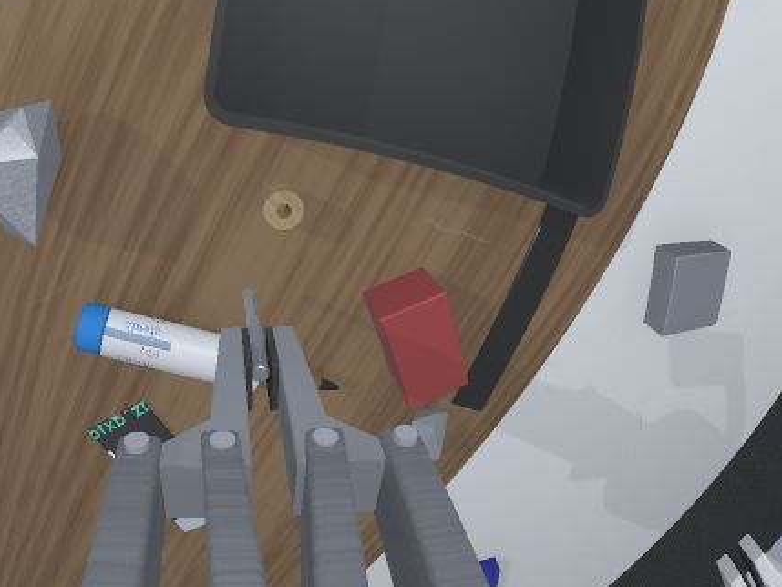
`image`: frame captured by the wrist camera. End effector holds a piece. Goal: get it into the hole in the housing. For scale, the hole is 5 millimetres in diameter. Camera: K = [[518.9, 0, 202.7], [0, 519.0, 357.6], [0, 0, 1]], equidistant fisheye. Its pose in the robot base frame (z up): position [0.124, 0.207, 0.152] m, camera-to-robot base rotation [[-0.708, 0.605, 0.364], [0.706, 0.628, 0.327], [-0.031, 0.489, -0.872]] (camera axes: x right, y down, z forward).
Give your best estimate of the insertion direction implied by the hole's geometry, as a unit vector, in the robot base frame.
[0.00, 0.00, -1.00]
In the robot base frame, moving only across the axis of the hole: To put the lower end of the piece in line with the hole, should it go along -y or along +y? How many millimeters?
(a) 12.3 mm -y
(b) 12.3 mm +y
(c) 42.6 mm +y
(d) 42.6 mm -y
a
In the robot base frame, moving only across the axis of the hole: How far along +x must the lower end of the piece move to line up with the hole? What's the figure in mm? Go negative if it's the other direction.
-26.8
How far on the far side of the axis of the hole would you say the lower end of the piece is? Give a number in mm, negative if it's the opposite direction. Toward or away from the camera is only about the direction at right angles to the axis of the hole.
23.4
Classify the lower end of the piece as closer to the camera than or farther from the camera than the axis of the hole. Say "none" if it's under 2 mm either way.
Farther
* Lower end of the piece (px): [249, 292]
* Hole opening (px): [283, 211]
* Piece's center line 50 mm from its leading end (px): [259, 367]
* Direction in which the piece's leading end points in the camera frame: [0.03, -0.49, 0.87]
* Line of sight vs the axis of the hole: 14.7°
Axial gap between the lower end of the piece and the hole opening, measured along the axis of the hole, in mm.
Can't tell exactly when looking along the axis: roughly 0 to 17 mm. A side view would help.
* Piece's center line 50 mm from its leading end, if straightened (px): [258, 367]
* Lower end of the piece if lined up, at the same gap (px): [284, 212]
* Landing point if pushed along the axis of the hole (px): [248, 290]
